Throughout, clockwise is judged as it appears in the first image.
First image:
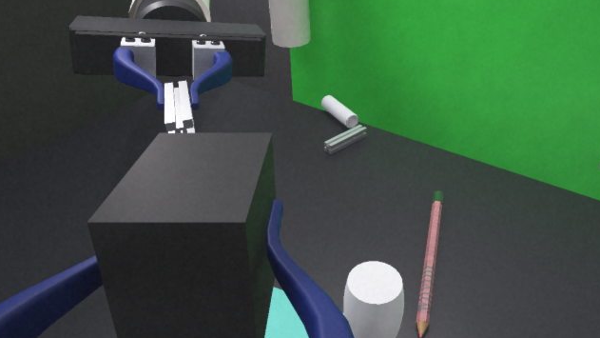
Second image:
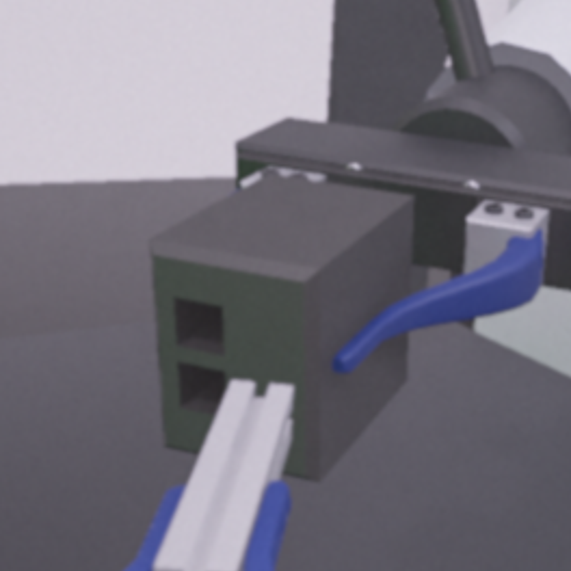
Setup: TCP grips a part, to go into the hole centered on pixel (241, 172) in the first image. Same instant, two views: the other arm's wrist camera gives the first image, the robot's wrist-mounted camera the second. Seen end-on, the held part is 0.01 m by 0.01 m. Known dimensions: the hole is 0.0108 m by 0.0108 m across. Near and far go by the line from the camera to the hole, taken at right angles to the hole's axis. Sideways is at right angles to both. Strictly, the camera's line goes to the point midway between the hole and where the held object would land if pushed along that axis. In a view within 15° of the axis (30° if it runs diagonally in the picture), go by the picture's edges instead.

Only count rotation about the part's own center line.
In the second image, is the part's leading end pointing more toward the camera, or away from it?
Away
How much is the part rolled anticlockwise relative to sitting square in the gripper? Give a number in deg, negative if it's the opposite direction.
9
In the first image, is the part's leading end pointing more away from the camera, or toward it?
Toward
